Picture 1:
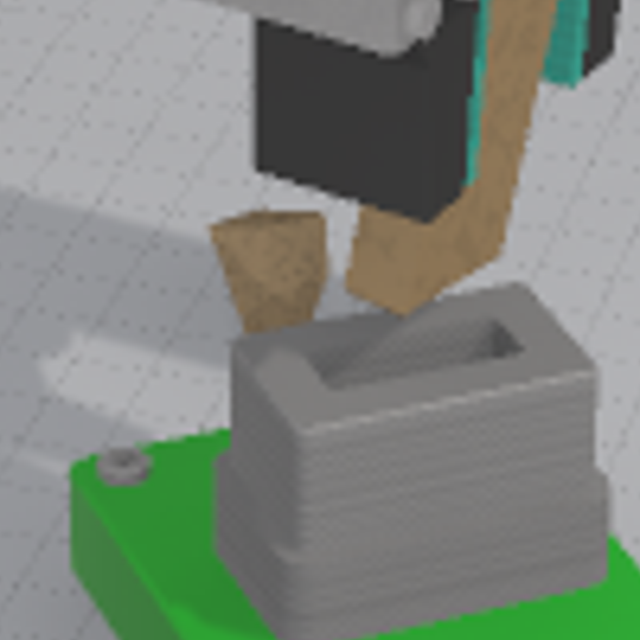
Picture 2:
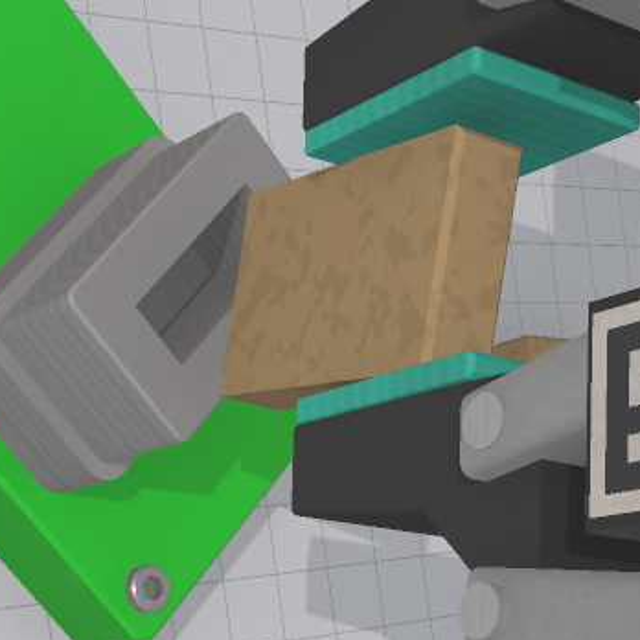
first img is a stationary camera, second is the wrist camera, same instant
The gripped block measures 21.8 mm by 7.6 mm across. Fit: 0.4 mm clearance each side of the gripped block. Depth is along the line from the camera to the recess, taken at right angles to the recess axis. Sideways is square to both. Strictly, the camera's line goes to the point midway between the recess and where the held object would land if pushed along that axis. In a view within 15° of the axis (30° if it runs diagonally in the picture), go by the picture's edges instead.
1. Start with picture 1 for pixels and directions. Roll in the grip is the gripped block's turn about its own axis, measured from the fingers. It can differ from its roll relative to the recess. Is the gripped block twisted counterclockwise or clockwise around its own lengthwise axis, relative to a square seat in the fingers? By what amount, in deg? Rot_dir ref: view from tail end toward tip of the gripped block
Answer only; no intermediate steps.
4 degrees clockwise

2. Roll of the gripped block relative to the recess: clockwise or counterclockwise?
Counterclockwise

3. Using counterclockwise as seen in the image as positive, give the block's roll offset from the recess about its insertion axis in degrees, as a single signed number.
37

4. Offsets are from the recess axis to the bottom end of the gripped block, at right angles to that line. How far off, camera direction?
5.0 mm too far from the camera.

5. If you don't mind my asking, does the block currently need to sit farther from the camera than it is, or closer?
closer

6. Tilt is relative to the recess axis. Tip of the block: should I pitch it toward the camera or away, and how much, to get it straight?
Away, 4°

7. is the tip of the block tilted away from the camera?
no

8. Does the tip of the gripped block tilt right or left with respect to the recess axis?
Left

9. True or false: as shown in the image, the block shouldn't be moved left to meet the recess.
False

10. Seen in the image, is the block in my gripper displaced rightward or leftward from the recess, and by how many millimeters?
Rightward, 0.7 mm
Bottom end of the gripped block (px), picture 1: (422, 277)
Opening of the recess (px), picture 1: (414, 353)
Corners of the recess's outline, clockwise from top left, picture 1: (301, 354), (494, 315), (526, 352), (331, 391)
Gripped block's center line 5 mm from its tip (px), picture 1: (431, 235)
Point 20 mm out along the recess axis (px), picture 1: (417, 188)
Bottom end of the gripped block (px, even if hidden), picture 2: (261, 304)
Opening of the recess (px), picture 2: (214, 272)
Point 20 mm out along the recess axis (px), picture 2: (334, 223)
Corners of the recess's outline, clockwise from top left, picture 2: (245, 182), (288, 241), (181, 365), (135, 306)
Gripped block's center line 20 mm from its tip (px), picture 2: (368, 280)
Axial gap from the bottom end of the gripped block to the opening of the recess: 6.5 mm
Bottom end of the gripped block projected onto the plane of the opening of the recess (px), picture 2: (224, 317)
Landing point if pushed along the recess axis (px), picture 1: (421, 329)
